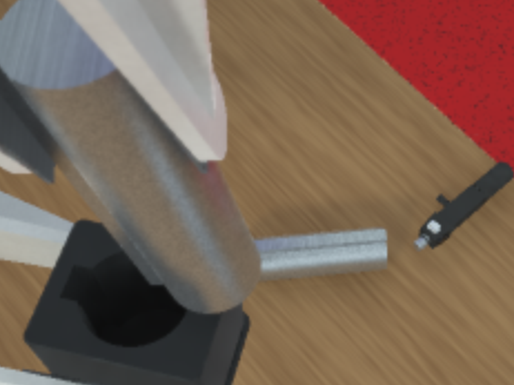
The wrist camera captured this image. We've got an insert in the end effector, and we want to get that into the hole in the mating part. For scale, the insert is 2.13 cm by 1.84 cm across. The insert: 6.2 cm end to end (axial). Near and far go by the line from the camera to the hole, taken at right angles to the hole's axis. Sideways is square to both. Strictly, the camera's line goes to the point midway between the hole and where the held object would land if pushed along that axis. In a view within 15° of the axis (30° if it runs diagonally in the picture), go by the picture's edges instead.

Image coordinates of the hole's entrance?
(134, 296)
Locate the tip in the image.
(214, 269)
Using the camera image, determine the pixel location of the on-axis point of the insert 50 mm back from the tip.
(111, 97)
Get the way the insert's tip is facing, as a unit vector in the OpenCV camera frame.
[0.06, 0.44, 0.90]
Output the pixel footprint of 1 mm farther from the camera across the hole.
4.6
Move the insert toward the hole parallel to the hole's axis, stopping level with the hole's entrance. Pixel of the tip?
(216, 283)
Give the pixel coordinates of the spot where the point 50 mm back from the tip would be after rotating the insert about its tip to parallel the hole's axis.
(187, 103)
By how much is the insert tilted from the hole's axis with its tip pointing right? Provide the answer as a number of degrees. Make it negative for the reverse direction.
10.4
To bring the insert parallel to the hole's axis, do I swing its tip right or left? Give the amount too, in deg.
left, 10.4 degrees
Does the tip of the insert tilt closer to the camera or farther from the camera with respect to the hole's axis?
closer
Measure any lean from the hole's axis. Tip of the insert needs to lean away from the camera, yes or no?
Yes
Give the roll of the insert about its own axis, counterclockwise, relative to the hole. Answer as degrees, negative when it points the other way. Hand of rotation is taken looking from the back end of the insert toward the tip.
13.4
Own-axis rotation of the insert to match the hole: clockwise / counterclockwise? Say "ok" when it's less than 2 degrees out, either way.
clockwise
